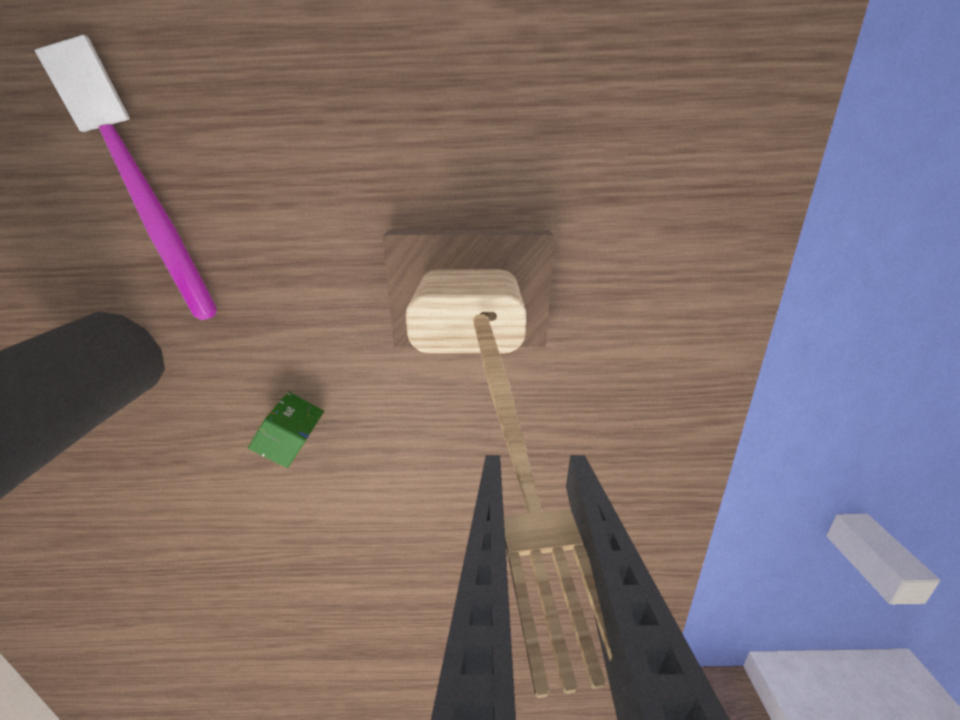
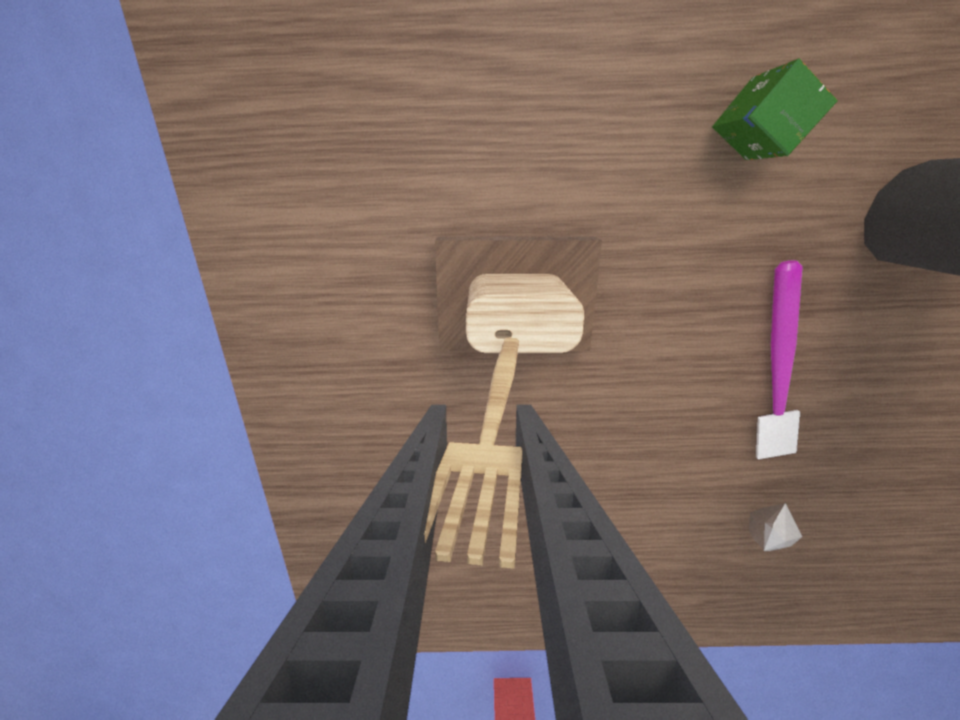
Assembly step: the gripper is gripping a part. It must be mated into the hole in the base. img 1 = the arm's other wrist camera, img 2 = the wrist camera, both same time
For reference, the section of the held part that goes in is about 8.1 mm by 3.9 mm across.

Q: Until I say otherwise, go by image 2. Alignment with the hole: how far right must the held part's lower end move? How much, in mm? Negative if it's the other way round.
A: -3.9
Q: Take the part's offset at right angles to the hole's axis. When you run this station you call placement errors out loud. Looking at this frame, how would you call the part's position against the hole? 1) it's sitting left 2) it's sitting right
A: 2
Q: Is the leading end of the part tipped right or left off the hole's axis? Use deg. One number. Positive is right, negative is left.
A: 6
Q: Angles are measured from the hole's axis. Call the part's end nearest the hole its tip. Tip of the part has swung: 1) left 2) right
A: 2
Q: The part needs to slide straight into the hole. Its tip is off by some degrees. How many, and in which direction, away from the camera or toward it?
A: 8 degrees, away from the camera.
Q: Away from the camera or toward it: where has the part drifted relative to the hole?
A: Away from it
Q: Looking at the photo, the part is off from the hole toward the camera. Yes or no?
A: No
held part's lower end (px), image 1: [479, 316]
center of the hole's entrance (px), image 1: [488, 316]
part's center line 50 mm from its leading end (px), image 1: [495, 370]
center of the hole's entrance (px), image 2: [503, 334]
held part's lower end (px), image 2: [511, 339]
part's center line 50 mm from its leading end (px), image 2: [505, 367]
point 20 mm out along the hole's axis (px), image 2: [505, 347]
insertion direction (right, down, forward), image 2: [0.00, -0.39, 0.92]
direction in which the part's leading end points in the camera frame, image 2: [0.13, -0.28, 0.95]
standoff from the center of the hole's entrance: 4.3 mm
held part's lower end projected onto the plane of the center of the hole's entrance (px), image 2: [511, 337]
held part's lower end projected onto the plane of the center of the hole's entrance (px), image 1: [479, 313]
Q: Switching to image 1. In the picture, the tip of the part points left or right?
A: left
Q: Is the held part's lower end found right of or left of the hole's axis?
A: left
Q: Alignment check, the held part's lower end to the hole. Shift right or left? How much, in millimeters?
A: right, 4.2 mm
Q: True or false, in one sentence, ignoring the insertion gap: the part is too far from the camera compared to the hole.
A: False, it is not too far from the camera.
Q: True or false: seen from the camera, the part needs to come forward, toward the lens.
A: False
